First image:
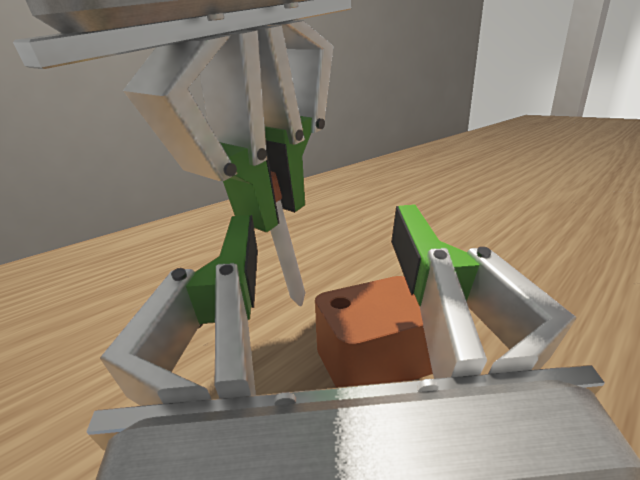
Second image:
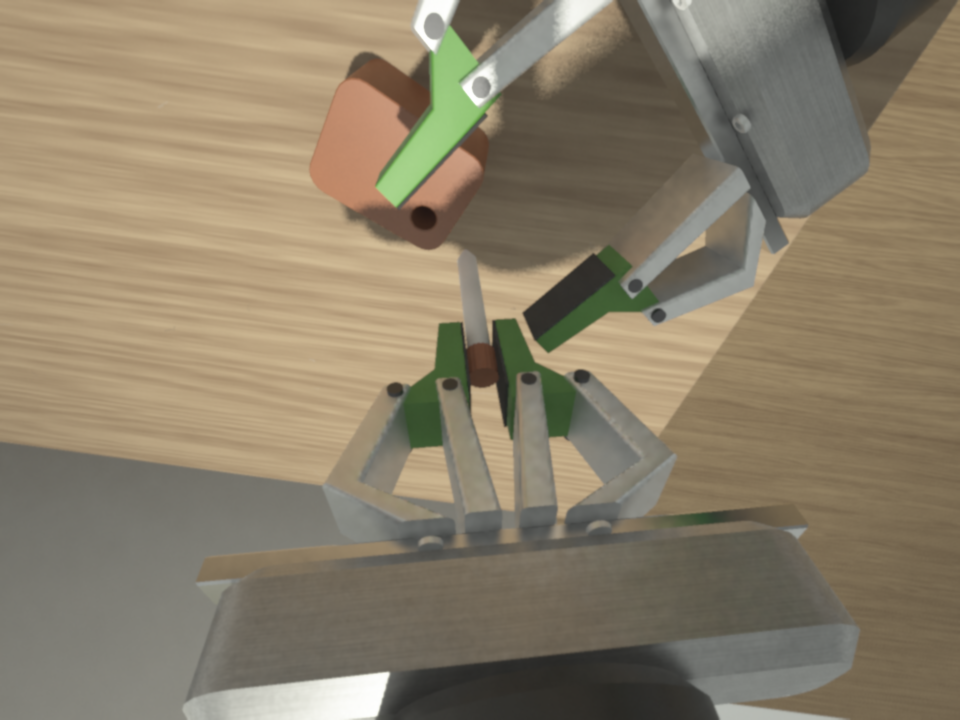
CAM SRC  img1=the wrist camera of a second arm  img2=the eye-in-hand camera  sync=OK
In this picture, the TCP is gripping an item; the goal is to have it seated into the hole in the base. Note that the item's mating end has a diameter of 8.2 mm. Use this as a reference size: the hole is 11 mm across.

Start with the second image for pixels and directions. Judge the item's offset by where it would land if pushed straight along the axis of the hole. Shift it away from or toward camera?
Toward
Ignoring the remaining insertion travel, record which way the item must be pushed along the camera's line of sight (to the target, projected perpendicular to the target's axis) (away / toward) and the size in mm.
Toward, 7 mm
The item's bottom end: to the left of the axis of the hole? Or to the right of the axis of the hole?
Right
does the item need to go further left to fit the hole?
yes
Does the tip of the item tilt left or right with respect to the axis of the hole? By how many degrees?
11 deg left
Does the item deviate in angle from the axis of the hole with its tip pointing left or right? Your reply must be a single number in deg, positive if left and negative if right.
11
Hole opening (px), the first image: (340, 302)
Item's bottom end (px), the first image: (300, 305)
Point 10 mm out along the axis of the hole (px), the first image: (340, 286)
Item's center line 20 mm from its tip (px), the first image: (292, 274)
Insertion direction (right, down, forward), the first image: [0.04, 0.91, 0.41]
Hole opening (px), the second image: (423, 218)
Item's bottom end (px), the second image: (465, 251)
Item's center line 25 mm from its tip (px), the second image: (470, 286)
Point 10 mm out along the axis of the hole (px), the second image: (419, 230)
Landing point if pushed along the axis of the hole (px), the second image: (466, 247)
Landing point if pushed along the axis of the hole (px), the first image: (301, 310)
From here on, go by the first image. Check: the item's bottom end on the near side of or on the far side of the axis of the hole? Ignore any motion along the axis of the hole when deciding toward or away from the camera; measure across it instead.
Near side
